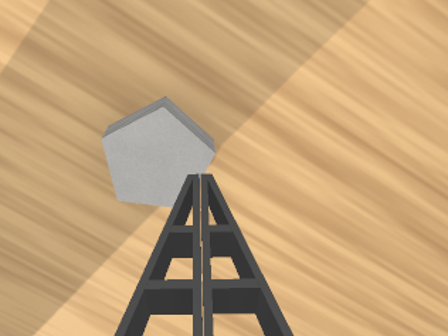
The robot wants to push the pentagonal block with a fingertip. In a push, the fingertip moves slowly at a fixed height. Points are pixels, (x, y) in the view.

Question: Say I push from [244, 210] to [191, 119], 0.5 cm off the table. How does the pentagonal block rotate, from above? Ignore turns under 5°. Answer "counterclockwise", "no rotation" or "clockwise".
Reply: counterclockwise

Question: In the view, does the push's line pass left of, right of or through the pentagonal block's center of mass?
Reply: Right of it
